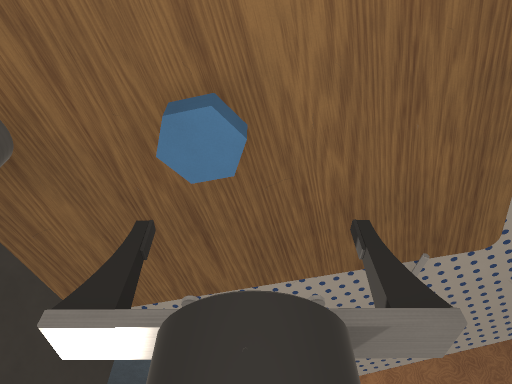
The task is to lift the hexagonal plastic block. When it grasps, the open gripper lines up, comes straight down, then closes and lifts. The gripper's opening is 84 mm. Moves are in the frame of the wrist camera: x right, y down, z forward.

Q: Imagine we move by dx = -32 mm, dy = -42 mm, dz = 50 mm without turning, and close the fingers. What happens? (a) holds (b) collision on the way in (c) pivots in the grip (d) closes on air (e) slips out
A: a
